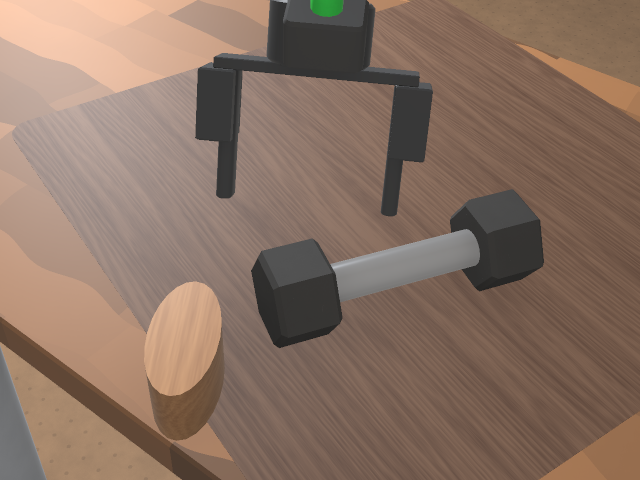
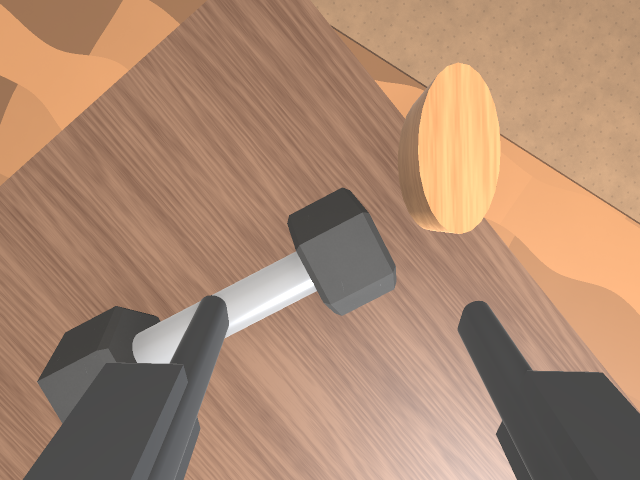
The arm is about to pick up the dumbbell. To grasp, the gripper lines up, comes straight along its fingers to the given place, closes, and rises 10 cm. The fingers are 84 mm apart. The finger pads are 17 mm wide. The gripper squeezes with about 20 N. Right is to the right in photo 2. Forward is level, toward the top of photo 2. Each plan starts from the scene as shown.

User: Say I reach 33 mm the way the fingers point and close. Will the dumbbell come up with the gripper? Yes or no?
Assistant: No

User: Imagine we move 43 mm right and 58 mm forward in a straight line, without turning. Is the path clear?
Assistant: Yes
